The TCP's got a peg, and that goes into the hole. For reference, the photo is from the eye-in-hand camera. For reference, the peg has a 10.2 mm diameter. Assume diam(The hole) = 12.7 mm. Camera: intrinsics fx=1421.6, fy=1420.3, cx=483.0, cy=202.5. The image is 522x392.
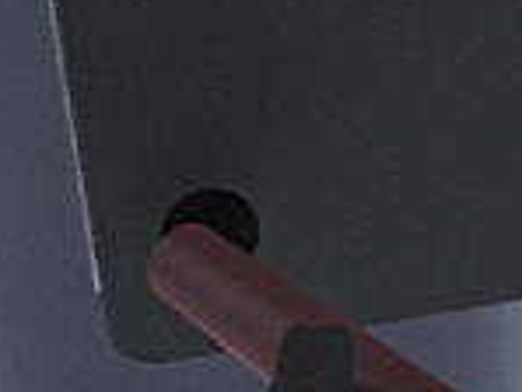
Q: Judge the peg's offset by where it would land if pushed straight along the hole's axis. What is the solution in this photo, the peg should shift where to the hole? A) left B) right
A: B
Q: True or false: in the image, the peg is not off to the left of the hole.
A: False
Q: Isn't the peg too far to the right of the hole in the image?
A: No
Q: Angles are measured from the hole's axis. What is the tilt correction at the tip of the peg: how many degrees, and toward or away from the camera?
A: 5° away from the camera
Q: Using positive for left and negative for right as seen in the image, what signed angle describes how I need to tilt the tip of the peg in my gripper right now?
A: -21°
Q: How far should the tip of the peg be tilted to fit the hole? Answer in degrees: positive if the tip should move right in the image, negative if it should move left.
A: +21°
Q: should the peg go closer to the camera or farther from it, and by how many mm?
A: farther from the camera, 1 mm
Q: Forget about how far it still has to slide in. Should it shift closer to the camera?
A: No
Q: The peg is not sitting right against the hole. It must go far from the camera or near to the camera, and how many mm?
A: Far from the camera, by 1 mm.
